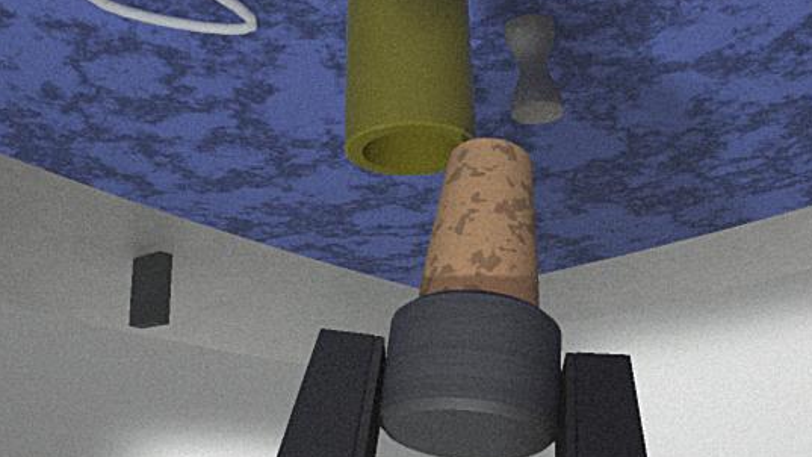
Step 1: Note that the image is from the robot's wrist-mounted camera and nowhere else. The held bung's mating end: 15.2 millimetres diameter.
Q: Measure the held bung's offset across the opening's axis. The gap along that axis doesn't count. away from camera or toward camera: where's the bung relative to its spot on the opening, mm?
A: toward camera, 14.4 mm

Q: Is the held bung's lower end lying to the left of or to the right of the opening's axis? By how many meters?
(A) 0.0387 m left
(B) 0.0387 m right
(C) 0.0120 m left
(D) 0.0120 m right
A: D

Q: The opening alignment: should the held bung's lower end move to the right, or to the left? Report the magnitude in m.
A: Left, 0.0120 m

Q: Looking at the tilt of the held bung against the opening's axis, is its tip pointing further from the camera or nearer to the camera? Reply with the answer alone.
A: Further

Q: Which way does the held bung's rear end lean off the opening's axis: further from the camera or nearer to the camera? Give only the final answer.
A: Nearer

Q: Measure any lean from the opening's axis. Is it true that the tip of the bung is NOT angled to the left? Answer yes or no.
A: yes

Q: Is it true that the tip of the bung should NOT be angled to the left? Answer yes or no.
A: no
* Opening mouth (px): [411, 152]
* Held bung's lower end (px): [490, 165]
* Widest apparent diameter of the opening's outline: 98 px
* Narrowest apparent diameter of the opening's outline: 38 px
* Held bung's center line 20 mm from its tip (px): [479, 287]
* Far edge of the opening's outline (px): [414, 170]
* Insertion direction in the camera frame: [-0.08, -0.88, 0.46]
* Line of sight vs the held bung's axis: 52°
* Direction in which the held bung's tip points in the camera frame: [0.06, -0.72, 0.69]
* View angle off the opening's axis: 67°
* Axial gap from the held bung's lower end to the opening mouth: 0.0088 m
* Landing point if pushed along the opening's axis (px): [486, 110]
